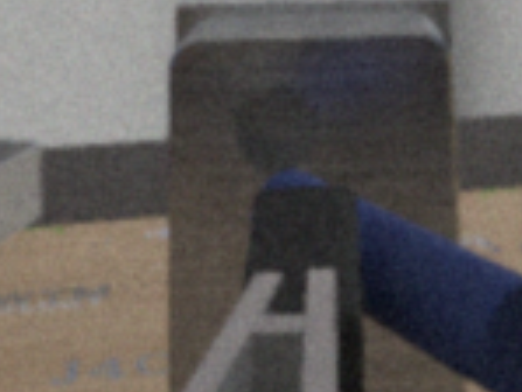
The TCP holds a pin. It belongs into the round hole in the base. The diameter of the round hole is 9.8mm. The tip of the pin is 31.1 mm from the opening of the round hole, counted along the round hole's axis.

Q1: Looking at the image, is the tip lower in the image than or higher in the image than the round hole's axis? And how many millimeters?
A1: lower, 1 mm
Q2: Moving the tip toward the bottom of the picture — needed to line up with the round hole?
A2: no
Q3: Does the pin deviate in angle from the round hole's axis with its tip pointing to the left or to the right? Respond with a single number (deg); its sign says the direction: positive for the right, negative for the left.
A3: -30
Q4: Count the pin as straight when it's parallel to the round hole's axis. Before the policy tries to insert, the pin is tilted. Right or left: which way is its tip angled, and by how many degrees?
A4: Left, 30 degrees
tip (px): (288, 214)
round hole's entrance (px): (275, 129)
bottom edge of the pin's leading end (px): (287, 259)
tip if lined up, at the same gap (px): (257, 202)
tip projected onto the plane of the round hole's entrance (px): (298, 138)
